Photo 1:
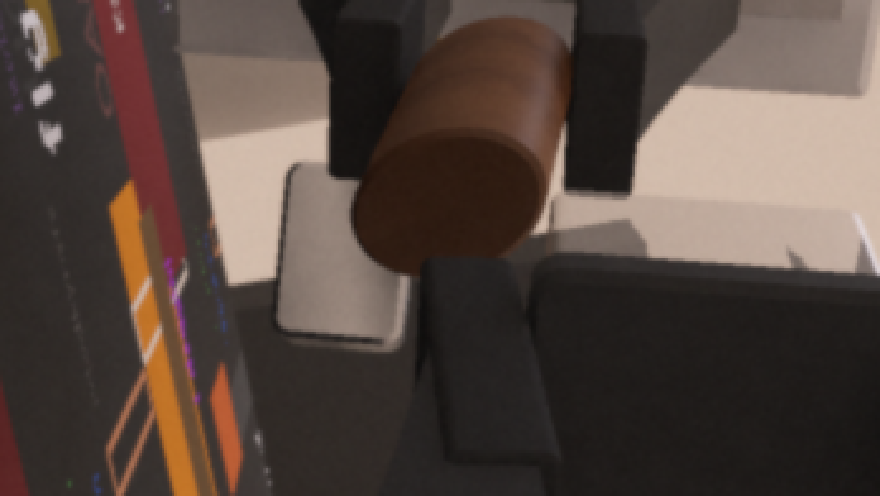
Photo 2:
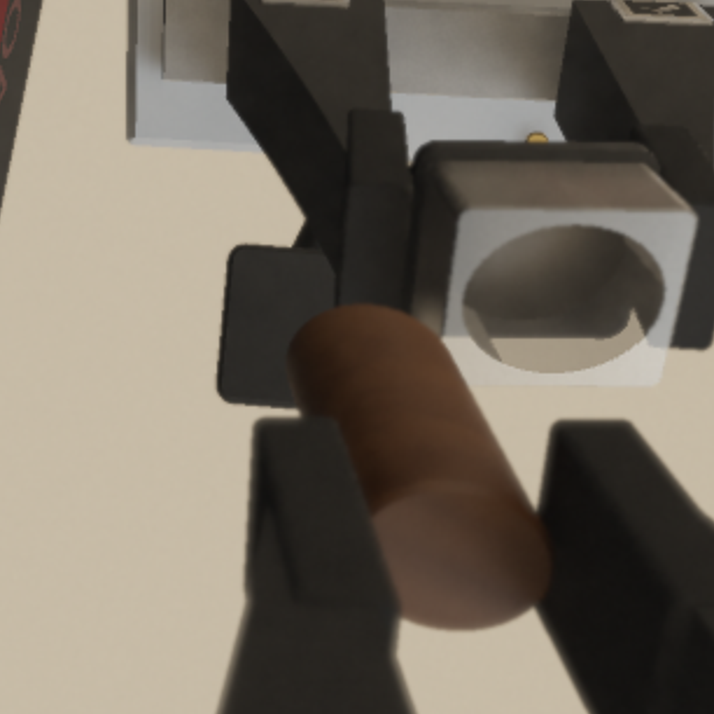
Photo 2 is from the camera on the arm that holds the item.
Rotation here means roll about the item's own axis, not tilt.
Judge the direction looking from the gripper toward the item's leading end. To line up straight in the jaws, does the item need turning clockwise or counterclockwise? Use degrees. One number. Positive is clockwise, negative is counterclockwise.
-30
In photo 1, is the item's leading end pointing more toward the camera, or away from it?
Toward
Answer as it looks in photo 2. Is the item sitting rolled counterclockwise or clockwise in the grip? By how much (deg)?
Clockwise, 30°
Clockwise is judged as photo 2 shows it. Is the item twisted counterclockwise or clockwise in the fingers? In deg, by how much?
Clockwise, 30°
